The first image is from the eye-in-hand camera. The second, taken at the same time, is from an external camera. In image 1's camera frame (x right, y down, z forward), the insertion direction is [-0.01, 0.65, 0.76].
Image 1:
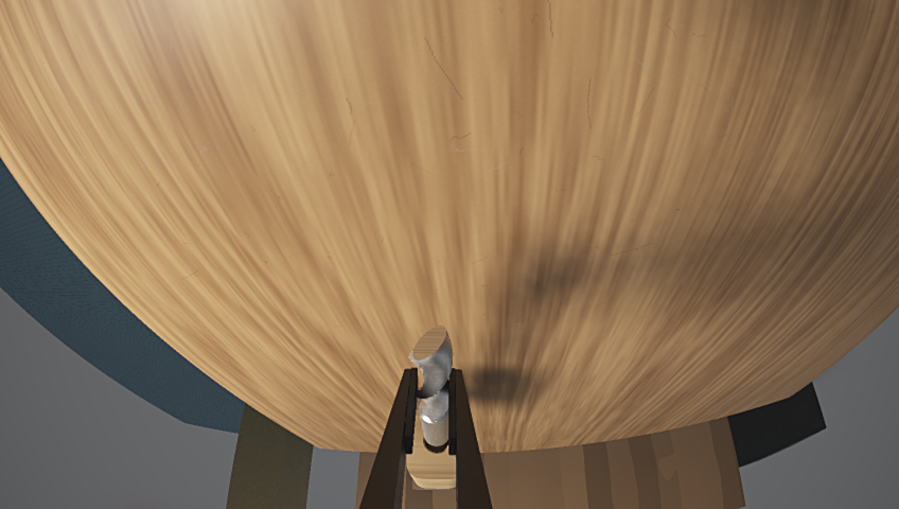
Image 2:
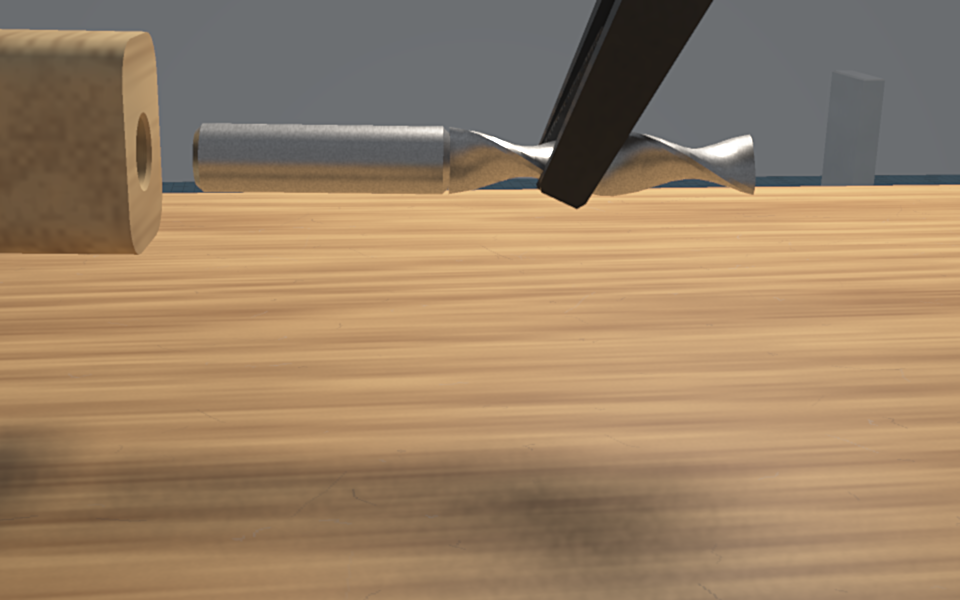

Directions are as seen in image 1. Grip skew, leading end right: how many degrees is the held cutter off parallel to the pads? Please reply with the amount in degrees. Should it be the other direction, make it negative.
0
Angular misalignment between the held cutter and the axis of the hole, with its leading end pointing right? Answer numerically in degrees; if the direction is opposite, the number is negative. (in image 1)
0
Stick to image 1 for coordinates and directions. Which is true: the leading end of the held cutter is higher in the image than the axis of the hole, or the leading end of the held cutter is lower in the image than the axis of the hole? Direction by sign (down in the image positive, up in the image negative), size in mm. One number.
-0.9
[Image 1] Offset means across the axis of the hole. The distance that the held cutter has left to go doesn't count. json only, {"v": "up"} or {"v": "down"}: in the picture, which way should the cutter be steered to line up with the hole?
{"v": "down"}
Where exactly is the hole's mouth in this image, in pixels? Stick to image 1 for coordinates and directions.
[436, 440]
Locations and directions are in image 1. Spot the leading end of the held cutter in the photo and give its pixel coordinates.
[436, 434]
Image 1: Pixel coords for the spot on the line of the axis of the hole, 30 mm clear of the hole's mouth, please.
[435, 426]
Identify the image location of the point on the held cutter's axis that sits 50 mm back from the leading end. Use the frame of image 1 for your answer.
[434, 404]
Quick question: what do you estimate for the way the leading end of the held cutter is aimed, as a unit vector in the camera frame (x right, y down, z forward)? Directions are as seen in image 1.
[-0.01, 0.65, 0.76]
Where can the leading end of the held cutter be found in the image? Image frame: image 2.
[196, 157]
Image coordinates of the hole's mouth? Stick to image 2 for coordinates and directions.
[144, 151]
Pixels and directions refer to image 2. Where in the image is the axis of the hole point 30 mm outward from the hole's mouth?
[309, 153]
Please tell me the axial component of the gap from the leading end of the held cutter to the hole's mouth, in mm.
9.5 mm
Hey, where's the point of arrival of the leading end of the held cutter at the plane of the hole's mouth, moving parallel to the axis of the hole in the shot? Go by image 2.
[144, 156]
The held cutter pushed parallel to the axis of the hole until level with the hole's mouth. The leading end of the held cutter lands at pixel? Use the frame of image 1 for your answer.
[437, 438]
